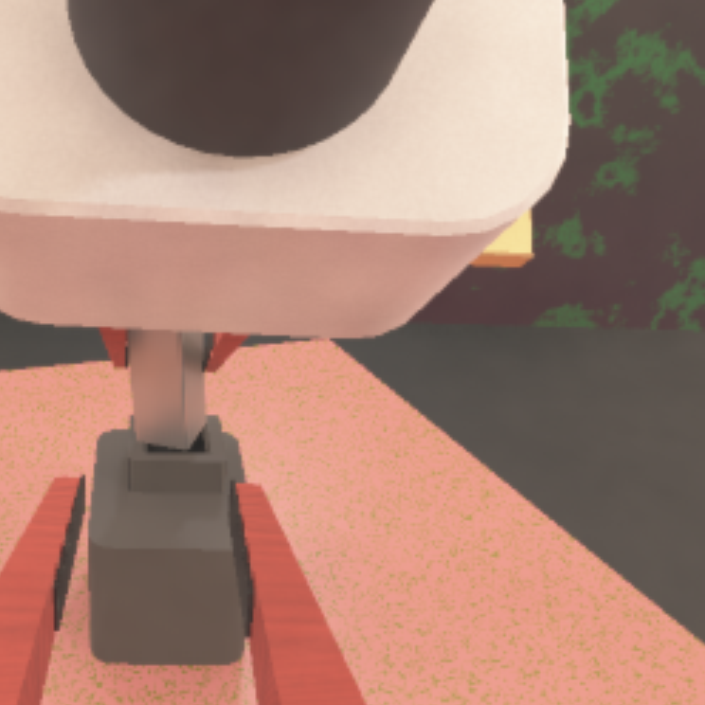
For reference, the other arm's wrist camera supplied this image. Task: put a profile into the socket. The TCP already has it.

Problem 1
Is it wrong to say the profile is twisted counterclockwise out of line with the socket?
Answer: Yes
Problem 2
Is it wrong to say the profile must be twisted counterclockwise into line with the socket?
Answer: No
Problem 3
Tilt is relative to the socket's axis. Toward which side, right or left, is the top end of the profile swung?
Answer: left
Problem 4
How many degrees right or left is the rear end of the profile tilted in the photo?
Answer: 6° left.
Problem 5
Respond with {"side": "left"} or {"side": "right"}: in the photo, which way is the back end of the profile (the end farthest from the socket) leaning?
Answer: {"side": "left"}
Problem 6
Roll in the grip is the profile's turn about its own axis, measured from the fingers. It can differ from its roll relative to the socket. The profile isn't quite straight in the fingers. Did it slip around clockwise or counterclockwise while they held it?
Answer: It slipped around clockwise, 24 degrees.
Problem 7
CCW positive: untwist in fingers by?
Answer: +24°
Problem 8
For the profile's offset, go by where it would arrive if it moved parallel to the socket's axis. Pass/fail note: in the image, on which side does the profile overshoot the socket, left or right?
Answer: Left
